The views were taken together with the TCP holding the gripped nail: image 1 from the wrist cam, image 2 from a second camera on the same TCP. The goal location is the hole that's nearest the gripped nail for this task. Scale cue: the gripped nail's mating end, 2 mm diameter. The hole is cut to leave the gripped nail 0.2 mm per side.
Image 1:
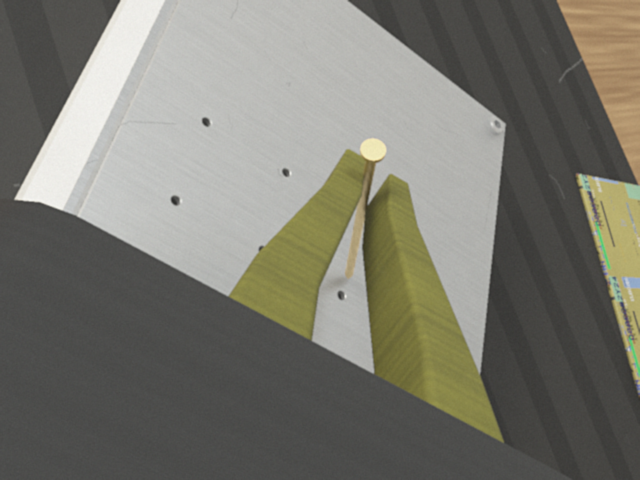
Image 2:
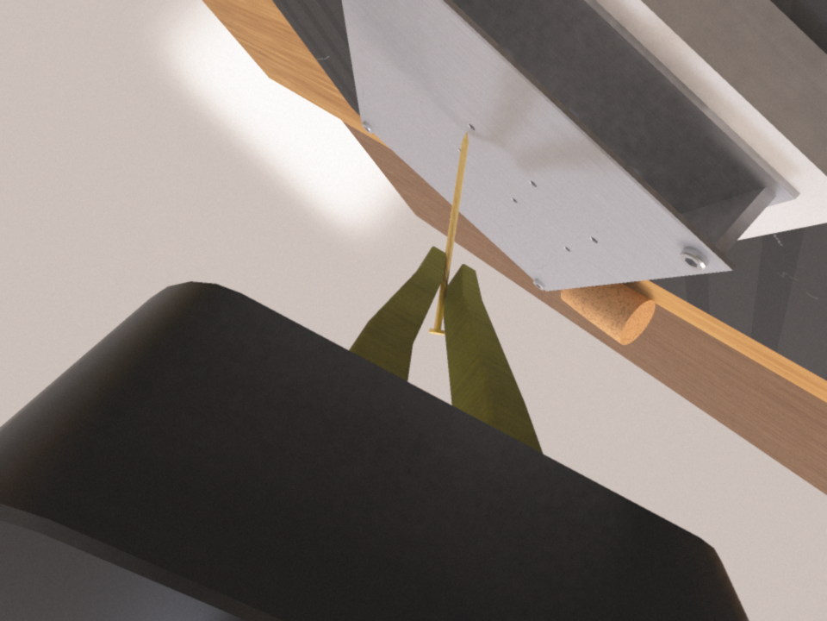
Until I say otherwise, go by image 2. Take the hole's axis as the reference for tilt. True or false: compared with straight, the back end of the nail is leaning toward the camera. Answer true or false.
true

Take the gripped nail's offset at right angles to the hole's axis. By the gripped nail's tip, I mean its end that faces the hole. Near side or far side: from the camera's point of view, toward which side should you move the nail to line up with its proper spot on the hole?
Near side

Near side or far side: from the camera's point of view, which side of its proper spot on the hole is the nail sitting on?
Far side

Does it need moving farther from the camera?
No.

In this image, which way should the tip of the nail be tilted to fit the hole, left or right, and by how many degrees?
Right, 31 degrees
